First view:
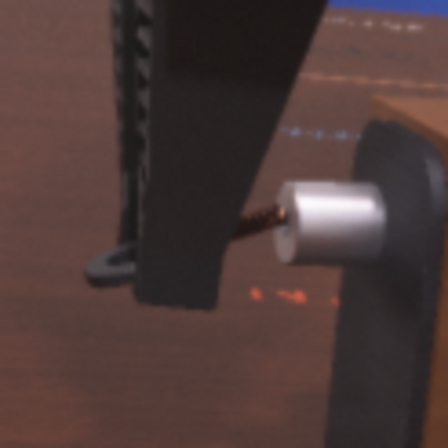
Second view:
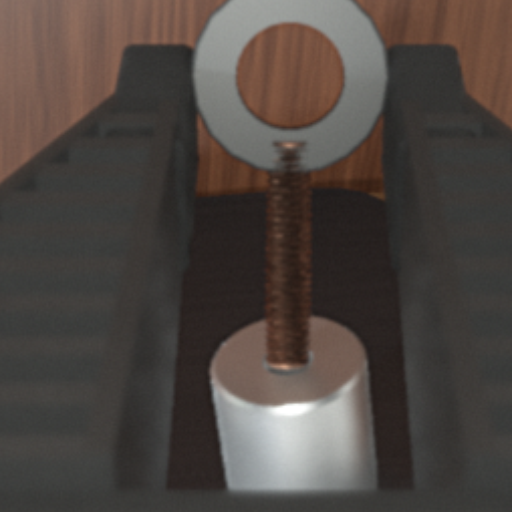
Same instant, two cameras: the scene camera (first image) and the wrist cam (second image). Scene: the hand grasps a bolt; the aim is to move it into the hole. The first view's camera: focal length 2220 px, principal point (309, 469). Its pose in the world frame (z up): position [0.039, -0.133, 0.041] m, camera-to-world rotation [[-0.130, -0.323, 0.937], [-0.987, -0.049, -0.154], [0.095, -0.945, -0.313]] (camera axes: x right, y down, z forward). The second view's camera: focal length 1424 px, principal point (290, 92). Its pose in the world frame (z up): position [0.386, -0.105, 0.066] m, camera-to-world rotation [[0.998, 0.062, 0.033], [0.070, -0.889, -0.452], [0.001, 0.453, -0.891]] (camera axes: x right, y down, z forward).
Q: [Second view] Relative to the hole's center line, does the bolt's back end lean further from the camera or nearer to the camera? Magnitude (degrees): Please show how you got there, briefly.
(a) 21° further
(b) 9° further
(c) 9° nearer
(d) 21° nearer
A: If it were straight, the bolt would be seen about 52° from end-on
It's seen about 73° from end-on
Its back end leans 73 - 52 = 21° further from the camera, so its tip points nearer to the camera
Final answer: a
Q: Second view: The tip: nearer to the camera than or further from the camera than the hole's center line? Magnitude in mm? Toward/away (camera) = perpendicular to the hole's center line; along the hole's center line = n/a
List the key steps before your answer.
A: The second view: tip at (287, 362), hole at (287, 359)
The first view: tip at (282, 214), hole at (286, 223)
Let g be the gap along the axis, d the offset away from the second view's camera, and s the offset to the right in the second view
s ≈ 0.0 mm
In the second view it looks -0.3 mm out along the axis: 0.79 g + 0.61 d = -0.3
In the first view it looks -1.4 mm across the axis (down is positive): 0.99 d - 0.14 s = -1.4
Solving: g = 0.7 mm, d = -1.4 mm
Final answer: 1.4 mm nearer
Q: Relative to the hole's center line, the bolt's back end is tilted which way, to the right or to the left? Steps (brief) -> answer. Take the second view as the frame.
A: Tip at (287, 362)
30 mm back along its center line: (290, 17)
If it were straight, that would be at (249, 51)
The difference has a component of 47.6 px to the right
At about 12.4 px/mm, that's 47.6 / 12.4 = 3.8 mm
Its back end leans asin(3.8 / 30) = 7° that way, so its tip points to the left
Final answer: right
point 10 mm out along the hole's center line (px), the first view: (226, 221)
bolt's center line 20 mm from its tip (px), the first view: (165, 251)
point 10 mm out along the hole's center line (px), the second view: (276, 264)
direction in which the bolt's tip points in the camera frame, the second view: [-0.01, 0.99, 0.10]
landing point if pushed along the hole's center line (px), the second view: (288, 369)
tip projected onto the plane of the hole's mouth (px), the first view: (286, 214)
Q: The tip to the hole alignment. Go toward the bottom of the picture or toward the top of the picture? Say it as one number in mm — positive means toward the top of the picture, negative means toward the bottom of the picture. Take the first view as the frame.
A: -1.4
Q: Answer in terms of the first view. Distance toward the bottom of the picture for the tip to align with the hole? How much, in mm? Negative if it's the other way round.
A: 1.4
